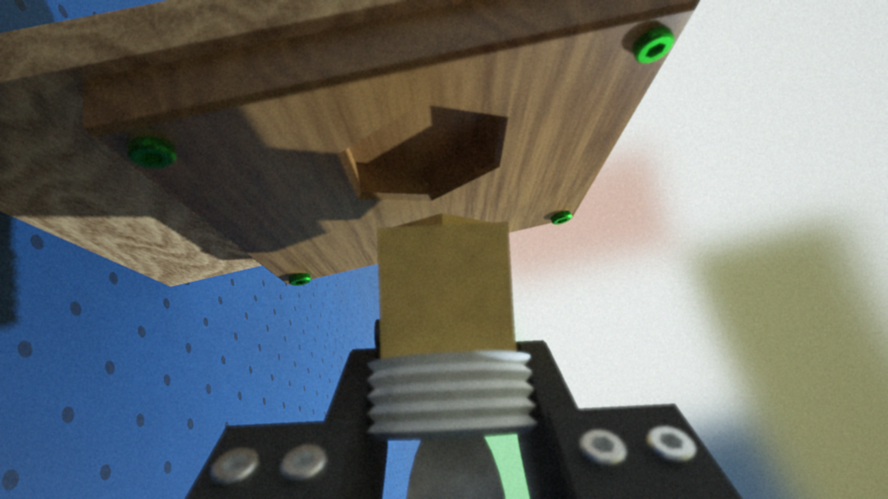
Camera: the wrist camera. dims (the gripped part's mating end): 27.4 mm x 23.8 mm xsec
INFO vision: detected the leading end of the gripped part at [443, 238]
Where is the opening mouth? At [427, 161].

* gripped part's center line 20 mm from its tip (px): [447, 333]
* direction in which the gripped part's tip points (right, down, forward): [-0.05, -0.94, 0.33]
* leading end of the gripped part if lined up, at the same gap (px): [439, 208]
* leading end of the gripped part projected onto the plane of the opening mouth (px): [432, 196]
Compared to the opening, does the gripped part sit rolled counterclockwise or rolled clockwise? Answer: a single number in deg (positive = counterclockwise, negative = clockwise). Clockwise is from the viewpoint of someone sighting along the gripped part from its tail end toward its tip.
-0.6
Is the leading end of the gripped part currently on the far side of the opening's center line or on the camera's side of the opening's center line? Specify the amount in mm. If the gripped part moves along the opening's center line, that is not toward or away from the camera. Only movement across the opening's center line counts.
15.2 mm to the far side
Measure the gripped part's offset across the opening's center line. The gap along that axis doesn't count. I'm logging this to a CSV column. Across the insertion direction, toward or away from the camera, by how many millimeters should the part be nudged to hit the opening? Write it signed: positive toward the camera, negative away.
15.2
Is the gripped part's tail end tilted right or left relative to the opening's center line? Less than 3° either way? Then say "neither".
left
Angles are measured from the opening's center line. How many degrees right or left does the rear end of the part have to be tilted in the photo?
10.9° right.
